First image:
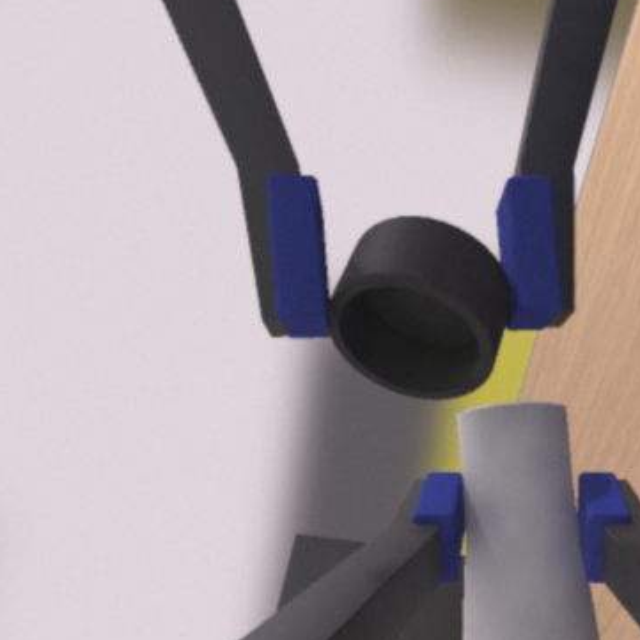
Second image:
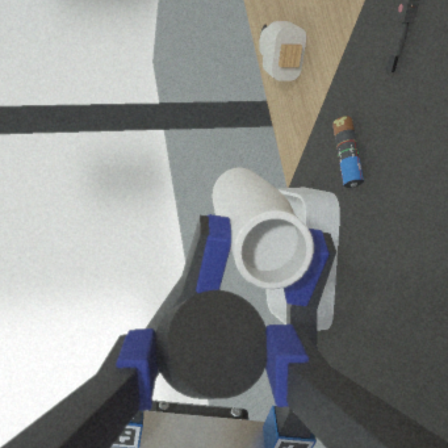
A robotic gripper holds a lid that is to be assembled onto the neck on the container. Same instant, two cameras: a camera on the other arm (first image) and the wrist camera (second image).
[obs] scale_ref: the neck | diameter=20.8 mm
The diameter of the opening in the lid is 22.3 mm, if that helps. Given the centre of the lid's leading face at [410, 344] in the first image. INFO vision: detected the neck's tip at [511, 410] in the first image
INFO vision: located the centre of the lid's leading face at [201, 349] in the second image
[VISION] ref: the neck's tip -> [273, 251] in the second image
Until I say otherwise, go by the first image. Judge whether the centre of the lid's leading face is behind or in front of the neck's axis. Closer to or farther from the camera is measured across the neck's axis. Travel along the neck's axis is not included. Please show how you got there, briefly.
The first image: leading end at [410, 344], neck at [511, 410]
The second image: leading end at [201, 349], neck at [273, 251]
Let g be the gap along the axis, d the offset away from the first image's camera, and s the offset to the right in the first image
s ≈ -16.2 mm
In the first image it looks 11.4 mm out along the axis: 0.99 g - 0.15 d - 0.01 s = 11.4
In the second image it looks 11.4 mm out along the axis: 0.25 g - 0.75 d + 0.62 s = 11.4
Solving: g = 7.4 mm, d = -26.1 mm
Answer: in front

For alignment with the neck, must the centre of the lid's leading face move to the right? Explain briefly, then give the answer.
Leading end at [410, 344], neck at [511, 410]
Gap along the axis ≈ 7.5 mm
Pushed straight on, it lands at [413, 392]
Its miss has a component of 94.9 px to the left
Scale that way ≈ 5.85 px/mm
Offset = 94.9 / 5.85 = 16.2 mm
Answer: yes

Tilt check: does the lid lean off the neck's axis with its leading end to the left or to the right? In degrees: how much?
left, 17°

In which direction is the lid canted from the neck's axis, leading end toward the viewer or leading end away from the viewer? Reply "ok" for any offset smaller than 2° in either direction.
toward
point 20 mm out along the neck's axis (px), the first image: [503, 307]
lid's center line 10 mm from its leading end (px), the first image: [427, 299]
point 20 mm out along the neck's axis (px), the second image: [285, 270]
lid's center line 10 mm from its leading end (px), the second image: [215, 345]
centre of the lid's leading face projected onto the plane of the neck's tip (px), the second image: [201, 338]

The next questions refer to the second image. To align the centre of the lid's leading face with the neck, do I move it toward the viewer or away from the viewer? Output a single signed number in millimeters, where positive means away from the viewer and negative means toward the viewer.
-19.3

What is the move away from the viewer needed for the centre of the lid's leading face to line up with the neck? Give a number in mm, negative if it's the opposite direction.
-19.3

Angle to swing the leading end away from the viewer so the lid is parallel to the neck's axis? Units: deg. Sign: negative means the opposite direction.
-23
